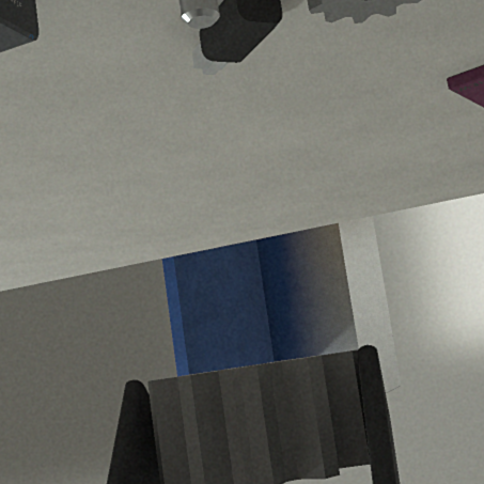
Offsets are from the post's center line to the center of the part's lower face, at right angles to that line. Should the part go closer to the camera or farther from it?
Closer

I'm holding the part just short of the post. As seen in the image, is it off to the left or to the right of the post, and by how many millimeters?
To the right, 0.7 mm

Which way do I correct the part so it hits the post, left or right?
left
